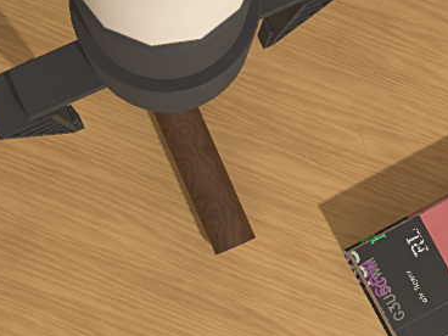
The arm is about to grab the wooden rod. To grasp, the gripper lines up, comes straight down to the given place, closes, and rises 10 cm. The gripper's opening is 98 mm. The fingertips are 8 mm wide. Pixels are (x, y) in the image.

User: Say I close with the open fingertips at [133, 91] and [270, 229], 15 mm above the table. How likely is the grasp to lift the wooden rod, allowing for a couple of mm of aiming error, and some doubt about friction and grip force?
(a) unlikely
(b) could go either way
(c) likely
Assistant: a
